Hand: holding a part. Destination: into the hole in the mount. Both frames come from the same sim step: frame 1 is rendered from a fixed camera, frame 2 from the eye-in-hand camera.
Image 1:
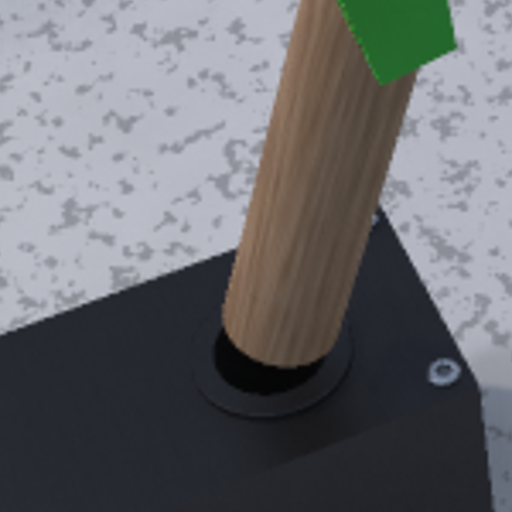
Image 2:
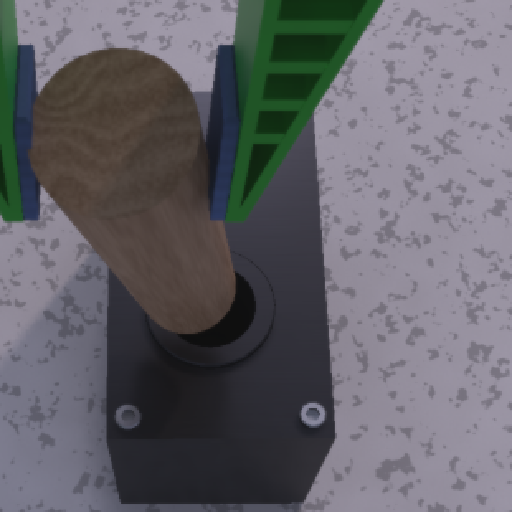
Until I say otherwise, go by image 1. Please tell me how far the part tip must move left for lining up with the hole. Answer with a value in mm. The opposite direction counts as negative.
3.3

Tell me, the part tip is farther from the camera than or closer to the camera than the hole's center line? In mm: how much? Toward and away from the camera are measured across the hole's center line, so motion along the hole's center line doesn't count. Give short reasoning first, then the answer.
Image 1: lower end at (281, 319), hole at (270, 348)
Image 2: lower end at (187, 286), hole at (209, 305)
Let g be the gap along the axis, d the offset away from image 1's camera, and s the offset to the right in image 1
s ≈ 3.3 mm
In image 1 it looks 5.2 mm out along the axis: 0.6 g + 0.8 d = 5.2
In image 2 it looks -5.8 mm across the axis (right is positive): 0.99 d - 0.1 s = -5.8
Solving: g = 16.0 mm, d = -5.5 mm
Answer: closer, 5.5 mm
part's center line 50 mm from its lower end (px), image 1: (325, 160)
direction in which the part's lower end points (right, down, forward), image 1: [-0.32, 0.62, 0.71]
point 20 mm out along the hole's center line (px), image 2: (212, 269)
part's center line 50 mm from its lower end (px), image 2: (164, 239)
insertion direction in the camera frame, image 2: [0.07, 0.34, 0.94]
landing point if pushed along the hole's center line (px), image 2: (186, 313)
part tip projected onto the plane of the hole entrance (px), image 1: (291, 365)

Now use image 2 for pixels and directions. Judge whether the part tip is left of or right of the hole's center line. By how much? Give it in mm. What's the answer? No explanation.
left, 5.8 mm

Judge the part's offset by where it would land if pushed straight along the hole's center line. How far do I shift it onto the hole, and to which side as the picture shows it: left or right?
5.8 mm to the right

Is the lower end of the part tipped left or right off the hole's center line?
right
